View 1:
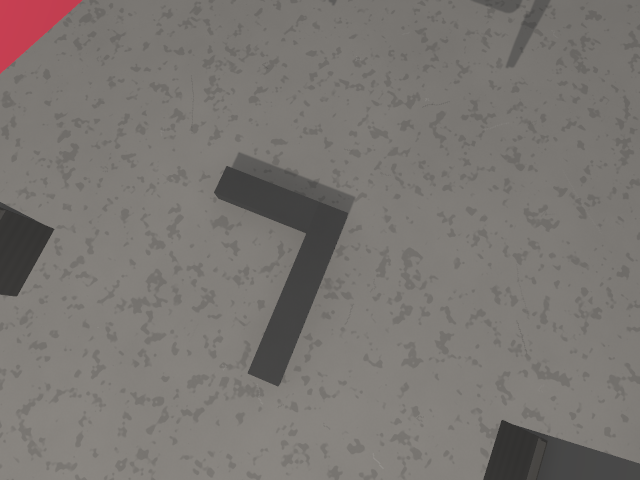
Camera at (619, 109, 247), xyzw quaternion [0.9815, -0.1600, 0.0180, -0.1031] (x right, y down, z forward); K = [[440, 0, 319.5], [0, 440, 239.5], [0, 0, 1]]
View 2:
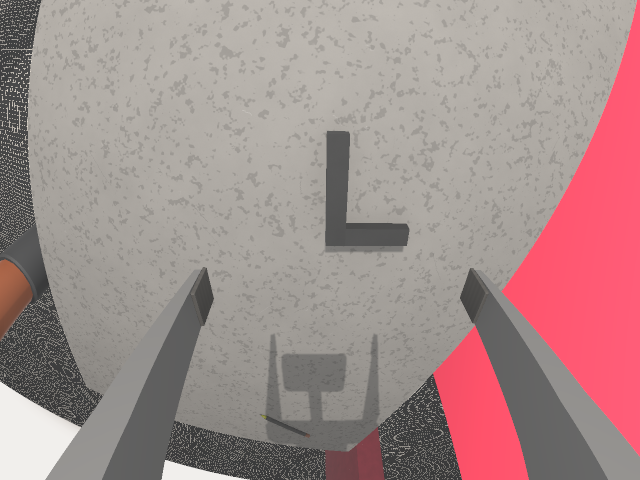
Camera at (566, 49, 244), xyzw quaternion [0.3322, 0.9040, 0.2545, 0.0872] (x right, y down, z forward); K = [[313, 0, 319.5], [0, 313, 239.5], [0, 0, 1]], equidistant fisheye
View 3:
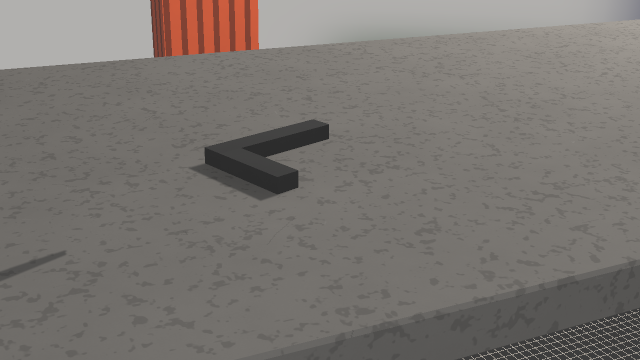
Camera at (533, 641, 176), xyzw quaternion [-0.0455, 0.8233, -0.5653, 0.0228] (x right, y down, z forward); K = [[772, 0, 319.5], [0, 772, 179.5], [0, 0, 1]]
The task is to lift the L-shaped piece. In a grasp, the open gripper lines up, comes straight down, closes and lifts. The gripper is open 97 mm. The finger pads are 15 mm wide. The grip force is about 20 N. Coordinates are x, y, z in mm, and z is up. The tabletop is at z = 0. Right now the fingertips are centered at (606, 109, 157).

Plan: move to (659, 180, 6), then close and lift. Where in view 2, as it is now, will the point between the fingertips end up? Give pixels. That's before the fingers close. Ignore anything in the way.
(332, 254)

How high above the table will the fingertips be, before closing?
6 mm

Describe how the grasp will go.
The fingers miss it, and close on air.

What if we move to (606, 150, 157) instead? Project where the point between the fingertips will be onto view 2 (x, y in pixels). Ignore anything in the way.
(399, 339)

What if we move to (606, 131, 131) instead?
(366, 276)

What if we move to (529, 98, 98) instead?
(442, 106)

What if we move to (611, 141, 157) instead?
(377, 335)
